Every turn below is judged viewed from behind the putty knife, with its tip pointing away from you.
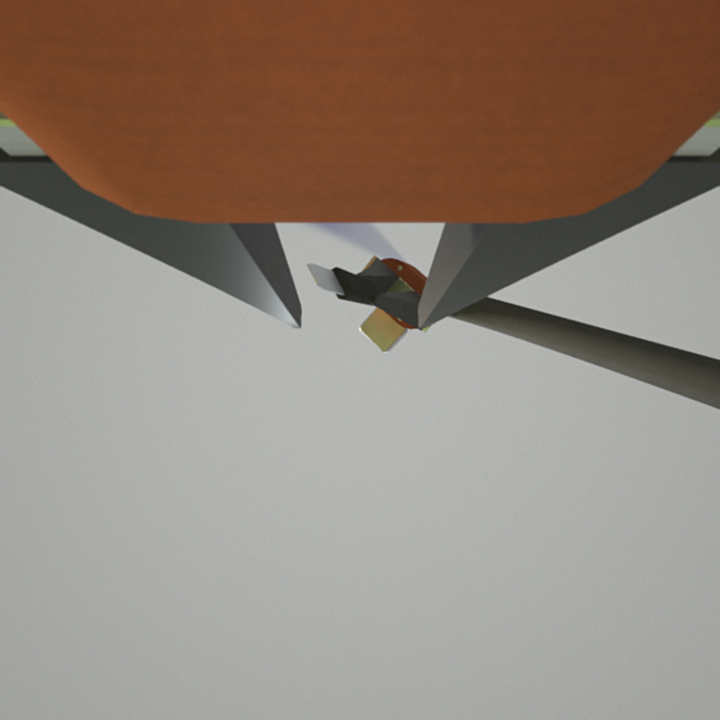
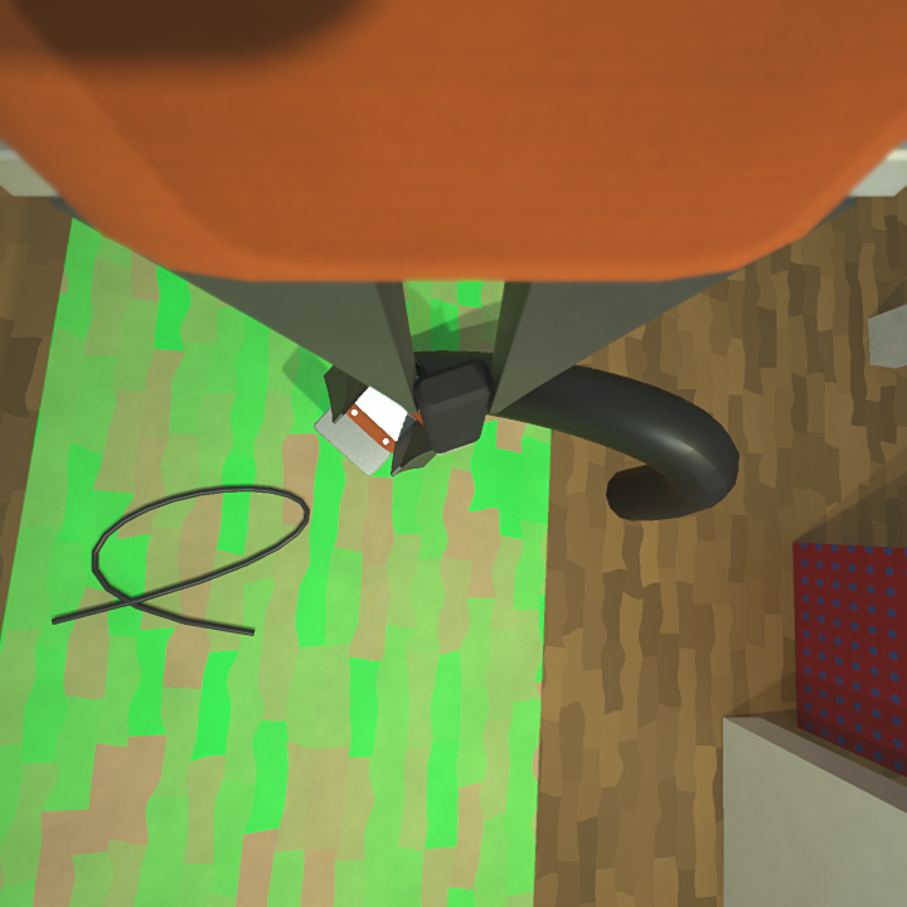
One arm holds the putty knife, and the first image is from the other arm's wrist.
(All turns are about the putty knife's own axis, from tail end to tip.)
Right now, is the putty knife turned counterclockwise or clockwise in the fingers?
Counterclockwise
